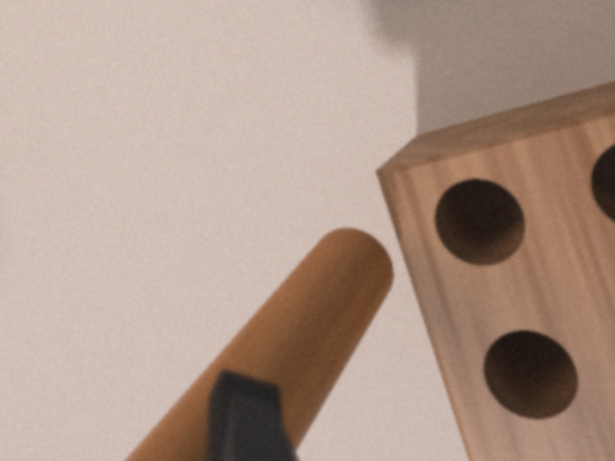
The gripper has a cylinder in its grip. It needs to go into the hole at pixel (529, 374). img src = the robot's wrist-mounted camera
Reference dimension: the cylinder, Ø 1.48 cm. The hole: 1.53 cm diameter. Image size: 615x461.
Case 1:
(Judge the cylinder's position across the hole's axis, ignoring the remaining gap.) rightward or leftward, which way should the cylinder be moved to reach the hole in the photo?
rightward
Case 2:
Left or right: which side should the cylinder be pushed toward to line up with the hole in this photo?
right
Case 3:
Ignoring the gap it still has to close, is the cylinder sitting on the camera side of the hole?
Yes
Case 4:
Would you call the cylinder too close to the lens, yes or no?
Yes
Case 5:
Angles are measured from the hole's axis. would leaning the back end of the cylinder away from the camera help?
no
